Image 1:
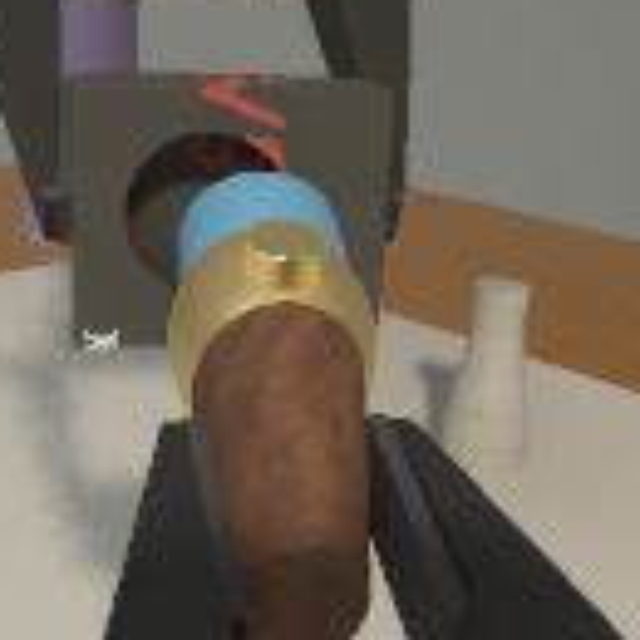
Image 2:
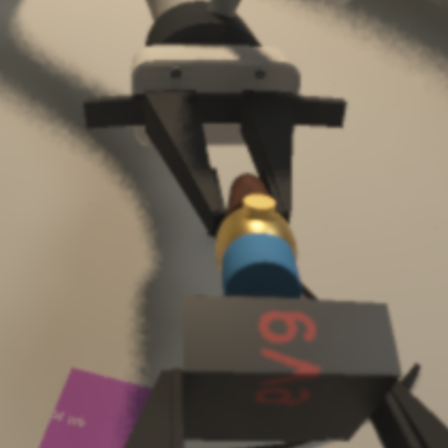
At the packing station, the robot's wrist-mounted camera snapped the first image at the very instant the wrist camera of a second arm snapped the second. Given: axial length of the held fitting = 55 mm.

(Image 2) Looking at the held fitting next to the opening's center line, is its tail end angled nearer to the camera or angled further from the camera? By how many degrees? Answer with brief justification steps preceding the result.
Tip at (262, 294)
50 mm back along its center line: (247, 200)
If it were straight, that would be at (247, 156)
The difference has a component of 38.1 px further from the camera
At about 2.51 px/mm, that's 38.1 / 2.51 = 15.2 mm
Its tail end leans asin(15.2 / 50) = 18° that way, so its tip points nearer to the camera
So: 18° further
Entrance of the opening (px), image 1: (208, 214)
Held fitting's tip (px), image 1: (258, 238)
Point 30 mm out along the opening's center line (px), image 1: (231, 280)
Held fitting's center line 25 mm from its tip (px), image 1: (275, 372)
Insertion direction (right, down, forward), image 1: [0.05, -0.40, 0.92]
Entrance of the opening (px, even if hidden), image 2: (288, 342)
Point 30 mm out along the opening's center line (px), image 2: (276, 239)
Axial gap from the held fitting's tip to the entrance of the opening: 12.6 mm
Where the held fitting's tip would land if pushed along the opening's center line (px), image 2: (266, 341)
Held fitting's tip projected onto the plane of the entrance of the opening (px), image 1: (246, 214)
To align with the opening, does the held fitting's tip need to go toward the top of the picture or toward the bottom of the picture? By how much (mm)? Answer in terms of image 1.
0.2 mm down
